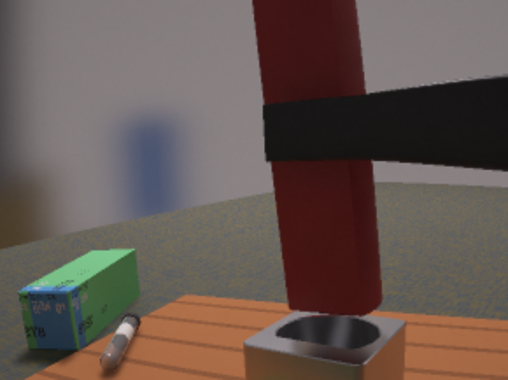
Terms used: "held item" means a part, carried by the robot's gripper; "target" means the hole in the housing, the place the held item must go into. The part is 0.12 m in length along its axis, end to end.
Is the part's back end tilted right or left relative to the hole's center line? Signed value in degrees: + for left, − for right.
4
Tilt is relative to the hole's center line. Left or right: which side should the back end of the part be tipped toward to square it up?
Right
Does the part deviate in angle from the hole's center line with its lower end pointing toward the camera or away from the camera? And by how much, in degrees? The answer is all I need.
away, 3°
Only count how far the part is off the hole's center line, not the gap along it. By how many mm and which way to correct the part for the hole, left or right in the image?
3 mm left
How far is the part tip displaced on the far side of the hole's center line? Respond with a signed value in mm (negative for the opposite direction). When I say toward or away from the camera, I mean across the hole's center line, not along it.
-1
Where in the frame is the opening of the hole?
(327, 331)
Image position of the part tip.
(335, 304)
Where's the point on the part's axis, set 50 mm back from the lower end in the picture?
(319, 141)
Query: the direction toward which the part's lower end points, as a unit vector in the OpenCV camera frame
[0.11, 0.95, 0.30]
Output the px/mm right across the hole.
3.2
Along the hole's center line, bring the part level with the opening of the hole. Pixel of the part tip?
(336, 332)
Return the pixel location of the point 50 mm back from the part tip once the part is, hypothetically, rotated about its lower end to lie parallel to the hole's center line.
(332, 140)
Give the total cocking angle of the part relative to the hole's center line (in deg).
5°
